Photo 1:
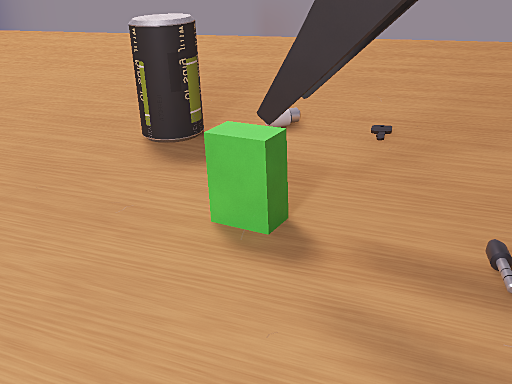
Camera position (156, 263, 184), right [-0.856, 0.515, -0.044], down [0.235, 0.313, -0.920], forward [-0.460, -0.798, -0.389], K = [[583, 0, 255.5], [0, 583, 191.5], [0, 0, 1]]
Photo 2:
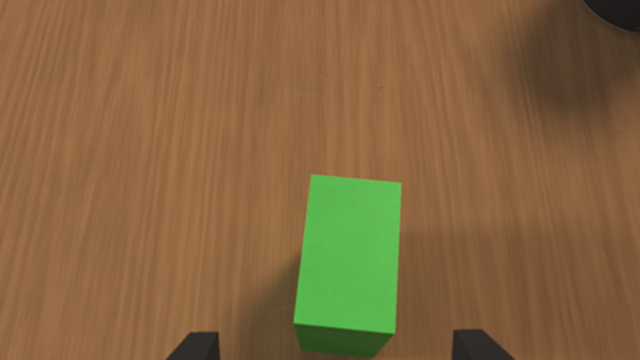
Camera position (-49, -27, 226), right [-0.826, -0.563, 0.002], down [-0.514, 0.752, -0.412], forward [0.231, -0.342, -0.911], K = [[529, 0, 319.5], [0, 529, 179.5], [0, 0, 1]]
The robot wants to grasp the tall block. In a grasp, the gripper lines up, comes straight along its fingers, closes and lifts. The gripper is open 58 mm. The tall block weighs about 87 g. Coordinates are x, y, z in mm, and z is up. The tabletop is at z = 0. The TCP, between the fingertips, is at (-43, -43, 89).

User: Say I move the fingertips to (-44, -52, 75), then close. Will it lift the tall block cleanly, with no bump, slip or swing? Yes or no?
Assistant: No
